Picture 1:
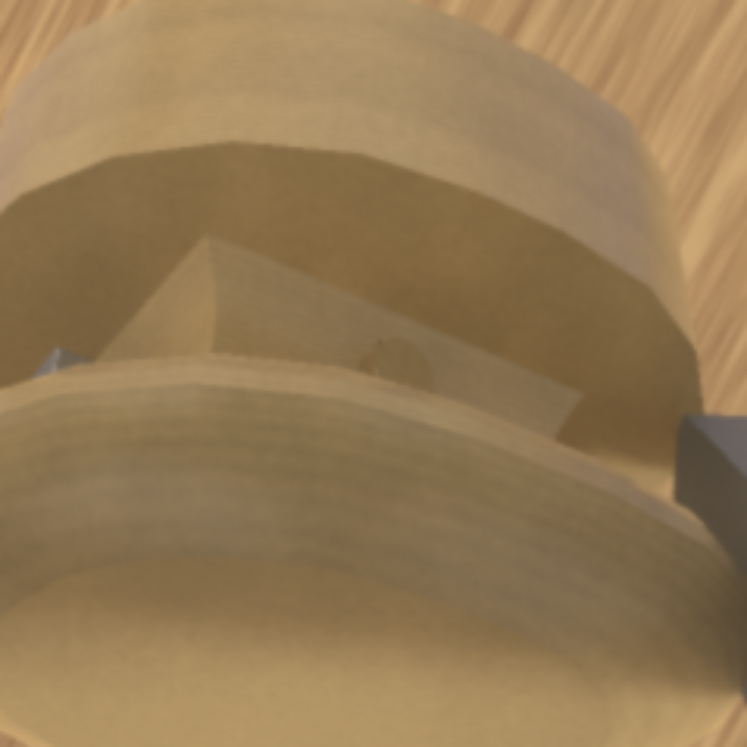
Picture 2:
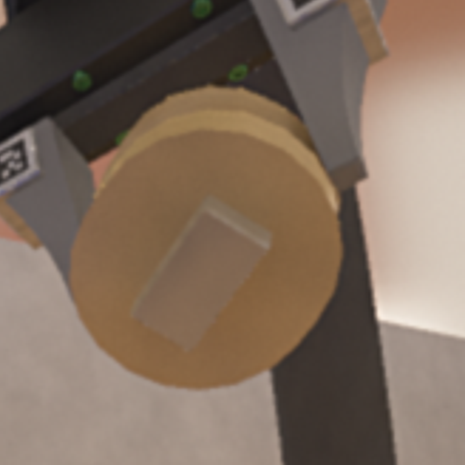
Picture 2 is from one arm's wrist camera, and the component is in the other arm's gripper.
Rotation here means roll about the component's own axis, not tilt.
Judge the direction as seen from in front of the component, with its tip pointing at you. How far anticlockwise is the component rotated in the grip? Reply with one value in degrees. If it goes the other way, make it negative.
+29
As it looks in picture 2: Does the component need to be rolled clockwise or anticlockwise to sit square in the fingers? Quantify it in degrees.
29° clockwise
